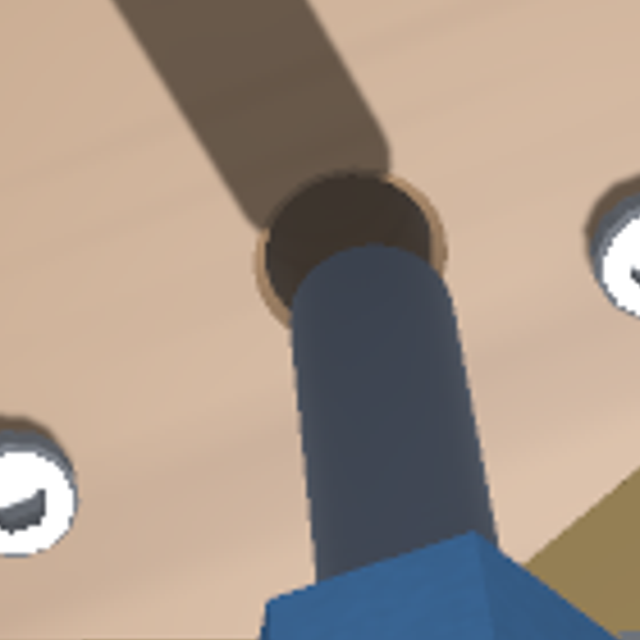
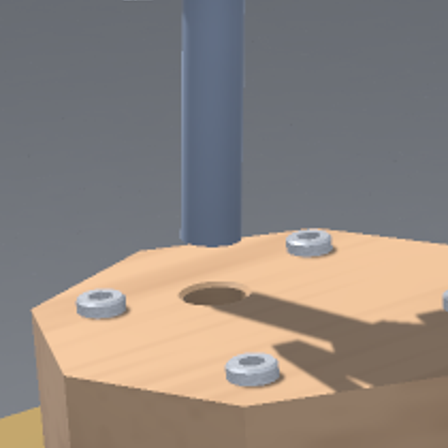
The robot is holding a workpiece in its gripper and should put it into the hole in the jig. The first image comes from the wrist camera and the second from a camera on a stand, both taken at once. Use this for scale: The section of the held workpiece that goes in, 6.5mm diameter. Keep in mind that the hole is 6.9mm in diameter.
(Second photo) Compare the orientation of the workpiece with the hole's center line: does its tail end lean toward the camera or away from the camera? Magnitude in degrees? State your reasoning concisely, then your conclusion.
If it were straight, the workpiece would be seen about 72° from end-on
It's seen about 73° from end-on
Its tail end leans 73 - 72 = 1° away from the camera, so its leading end points toward the camera
Answer: 1° away
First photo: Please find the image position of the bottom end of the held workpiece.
(372,321)
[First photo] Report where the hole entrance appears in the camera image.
(350,258)
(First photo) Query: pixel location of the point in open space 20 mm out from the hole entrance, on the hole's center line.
(425,479)
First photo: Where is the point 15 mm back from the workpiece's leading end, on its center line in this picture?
(397,496)
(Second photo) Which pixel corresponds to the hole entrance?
(214,293)
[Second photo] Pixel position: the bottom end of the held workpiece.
(211,238)
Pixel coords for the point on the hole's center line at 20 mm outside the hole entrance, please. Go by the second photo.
(202,114)
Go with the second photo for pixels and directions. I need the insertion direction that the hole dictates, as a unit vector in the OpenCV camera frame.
[0.05, 0.94, 0.34]
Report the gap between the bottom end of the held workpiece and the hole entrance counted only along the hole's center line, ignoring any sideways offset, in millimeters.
6.3
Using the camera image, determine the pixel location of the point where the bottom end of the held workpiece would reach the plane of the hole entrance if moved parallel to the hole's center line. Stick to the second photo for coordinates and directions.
(214,293)
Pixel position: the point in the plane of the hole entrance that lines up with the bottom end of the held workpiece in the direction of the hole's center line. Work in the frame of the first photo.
(350,256)
